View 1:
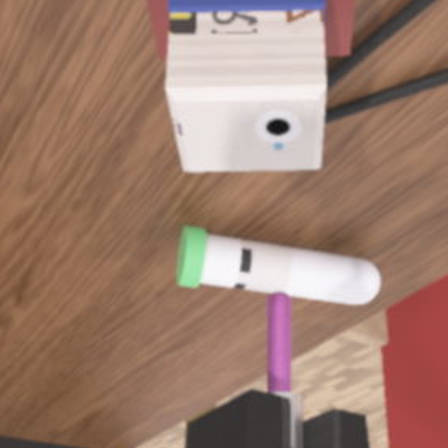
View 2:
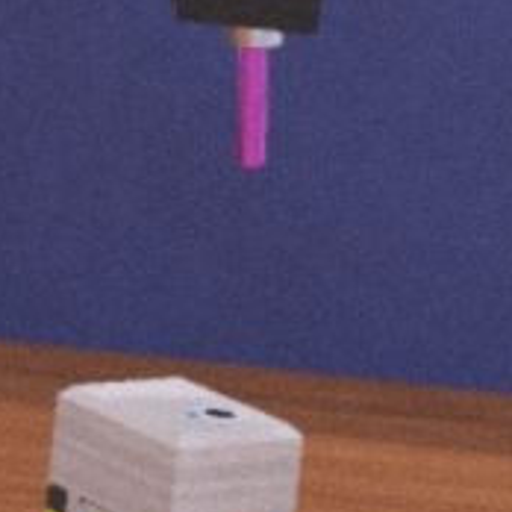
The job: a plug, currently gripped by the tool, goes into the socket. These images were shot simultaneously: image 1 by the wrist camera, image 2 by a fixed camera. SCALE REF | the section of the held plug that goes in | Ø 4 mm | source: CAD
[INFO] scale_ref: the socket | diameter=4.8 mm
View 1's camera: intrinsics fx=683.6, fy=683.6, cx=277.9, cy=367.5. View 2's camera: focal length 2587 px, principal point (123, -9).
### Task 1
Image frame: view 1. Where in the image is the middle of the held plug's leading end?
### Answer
(279, 294)
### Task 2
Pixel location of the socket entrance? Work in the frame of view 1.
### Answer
(278, 127)
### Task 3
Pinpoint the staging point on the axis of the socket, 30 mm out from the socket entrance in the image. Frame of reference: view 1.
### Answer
(279, 262)
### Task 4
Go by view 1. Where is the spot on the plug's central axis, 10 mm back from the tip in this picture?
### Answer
(279, 350)
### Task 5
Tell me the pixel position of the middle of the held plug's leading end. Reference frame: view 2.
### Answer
(251, 165)
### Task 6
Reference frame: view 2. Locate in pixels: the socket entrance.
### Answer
(219, 413)
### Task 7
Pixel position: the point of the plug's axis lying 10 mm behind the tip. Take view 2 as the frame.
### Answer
(252, 97)
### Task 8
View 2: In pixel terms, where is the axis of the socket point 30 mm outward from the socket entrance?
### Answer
(243, 211)
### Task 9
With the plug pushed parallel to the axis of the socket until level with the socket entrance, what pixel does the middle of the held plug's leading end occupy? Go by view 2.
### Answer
(222, 413)
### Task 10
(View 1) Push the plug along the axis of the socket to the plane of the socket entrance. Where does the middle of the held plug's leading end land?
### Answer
(277, 125)
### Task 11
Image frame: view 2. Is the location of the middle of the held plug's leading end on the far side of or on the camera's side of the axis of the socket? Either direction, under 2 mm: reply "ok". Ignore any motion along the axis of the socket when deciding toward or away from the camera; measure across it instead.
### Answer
ok
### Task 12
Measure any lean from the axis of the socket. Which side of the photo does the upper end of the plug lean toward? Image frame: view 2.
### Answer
The left.
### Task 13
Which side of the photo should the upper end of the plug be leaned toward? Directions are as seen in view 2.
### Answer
The right.
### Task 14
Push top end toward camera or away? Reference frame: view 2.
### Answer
away
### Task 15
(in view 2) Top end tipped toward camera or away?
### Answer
toward
